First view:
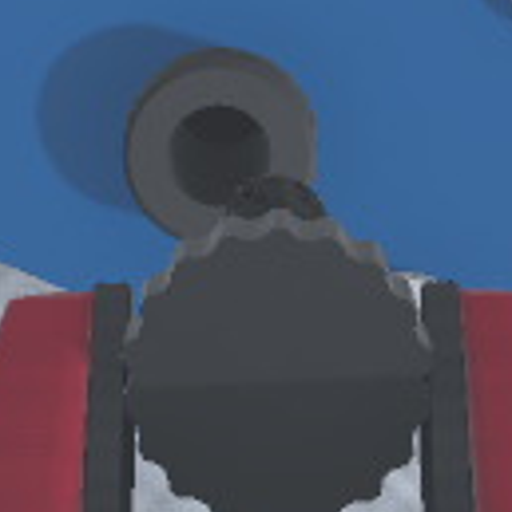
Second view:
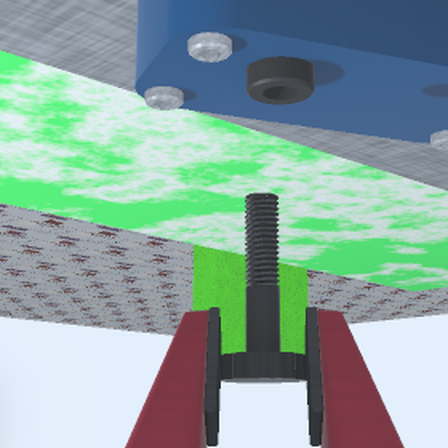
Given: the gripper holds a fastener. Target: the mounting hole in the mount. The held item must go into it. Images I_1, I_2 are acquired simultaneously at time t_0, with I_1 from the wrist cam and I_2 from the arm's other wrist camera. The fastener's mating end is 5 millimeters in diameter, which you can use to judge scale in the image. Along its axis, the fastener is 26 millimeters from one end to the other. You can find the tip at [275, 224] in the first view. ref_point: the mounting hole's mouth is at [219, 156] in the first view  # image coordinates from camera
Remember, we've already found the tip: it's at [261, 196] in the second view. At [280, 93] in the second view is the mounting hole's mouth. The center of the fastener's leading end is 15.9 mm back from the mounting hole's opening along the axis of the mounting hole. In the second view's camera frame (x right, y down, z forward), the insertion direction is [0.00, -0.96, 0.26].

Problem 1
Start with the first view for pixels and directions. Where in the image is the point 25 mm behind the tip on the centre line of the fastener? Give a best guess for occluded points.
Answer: [276, 374]
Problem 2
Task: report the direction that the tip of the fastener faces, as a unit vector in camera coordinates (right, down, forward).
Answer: [0.02, -0.13, 0.99]
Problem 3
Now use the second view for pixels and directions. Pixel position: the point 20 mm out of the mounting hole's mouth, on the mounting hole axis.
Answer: [282, 224]
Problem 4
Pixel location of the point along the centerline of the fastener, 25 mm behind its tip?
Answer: [263, 373]
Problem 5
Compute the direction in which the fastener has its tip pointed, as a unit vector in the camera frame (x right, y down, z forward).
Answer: [0.00, -0.96, 0.26]
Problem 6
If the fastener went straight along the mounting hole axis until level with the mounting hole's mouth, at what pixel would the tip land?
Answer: [260, 93]
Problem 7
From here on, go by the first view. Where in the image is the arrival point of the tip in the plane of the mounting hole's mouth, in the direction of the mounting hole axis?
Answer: [274, 153]
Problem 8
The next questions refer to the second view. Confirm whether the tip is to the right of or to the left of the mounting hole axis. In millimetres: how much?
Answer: left, 2.9 mm
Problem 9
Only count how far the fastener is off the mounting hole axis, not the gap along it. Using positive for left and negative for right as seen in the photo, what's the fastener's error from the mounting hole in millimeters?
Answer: +2.9 mm
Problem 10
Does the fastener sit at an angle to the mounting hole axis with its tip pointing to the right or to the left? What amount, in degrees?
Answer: 0 degrees
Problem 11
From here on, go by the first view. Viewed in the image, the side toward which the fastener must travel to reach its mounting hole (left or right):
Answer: Left
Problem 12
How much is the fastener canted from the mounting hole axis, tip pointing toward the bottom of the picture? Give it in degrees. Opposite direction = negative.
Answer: 0
